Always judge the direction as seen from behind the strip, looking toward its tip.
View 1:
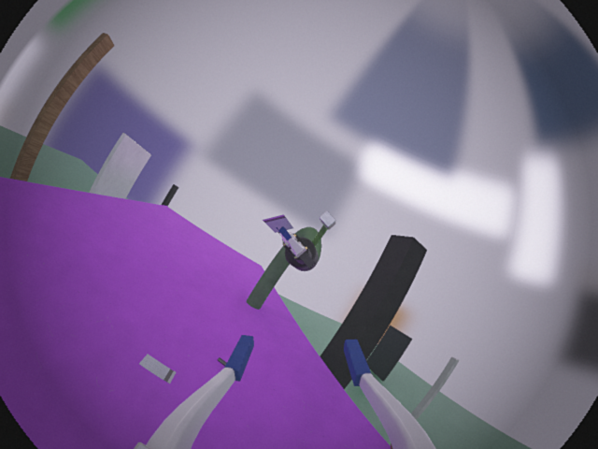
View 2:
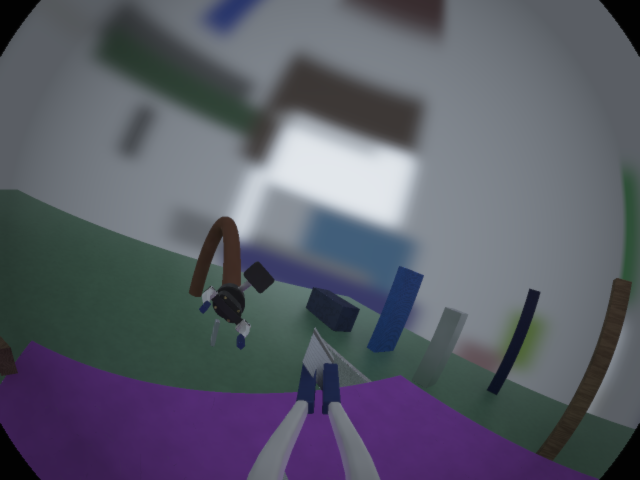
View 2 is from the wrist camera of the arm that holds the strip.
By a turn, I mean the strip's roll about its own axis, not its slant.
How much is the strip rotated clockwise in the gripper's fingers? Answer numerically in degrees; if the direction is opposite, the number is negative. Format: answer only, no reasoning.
-31
